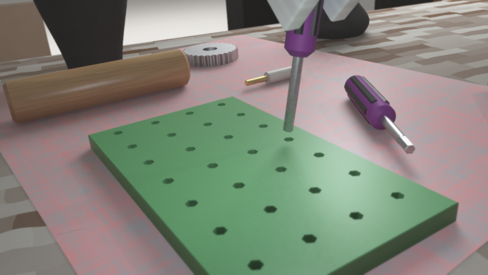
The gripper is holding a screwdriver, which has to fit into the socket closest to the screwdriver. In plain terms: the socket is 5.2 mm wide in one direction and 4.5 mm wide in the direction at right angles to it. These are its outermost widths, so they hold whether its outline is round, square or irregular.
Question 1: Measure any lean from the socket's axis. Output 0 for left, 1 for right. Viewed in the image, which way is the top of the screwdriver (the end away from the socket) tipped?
1
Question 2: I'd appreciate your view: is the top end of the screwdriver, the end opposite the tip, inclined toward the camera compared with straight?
No
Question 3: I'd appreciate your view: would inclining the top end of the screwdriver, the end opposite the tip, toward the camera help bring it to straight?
Yes
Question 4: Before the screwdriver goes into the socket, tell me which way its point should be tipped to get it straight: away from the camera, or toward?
Away
